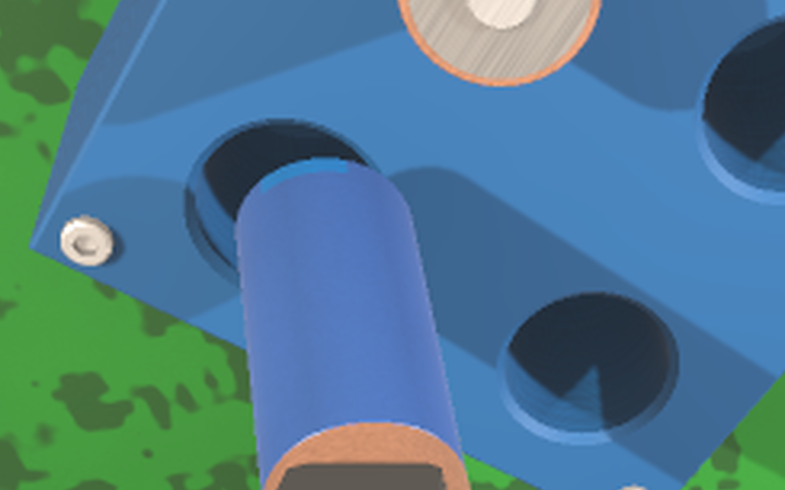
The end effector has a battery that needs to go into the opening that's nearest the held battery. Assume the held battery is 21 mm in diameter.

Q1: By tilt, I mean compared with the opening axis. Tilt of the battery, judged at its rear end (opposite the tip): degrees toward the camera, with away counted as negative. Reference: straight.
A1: -6°

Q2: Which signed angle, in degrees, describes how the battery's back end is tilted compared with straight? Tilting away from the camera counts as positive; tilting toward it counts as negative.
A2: +6°

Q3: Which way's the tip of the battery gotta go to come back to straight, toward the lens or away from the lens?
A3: Away

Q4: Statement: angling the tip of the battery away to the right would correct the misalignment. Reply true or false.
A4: true

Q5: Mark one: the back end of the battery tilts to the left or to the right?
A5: right

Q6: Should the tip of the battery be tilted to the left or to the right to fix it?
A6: The tip should be tilted to the right.

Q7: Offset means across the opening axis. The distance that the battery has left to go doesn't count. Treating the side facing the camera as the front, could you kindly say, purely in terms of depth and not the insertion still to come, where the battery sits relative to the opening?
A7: In front of it

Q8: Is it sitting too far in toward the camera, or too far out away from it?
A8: Too far in toward the camera

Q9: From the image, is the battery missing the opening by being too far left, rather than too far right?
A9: No
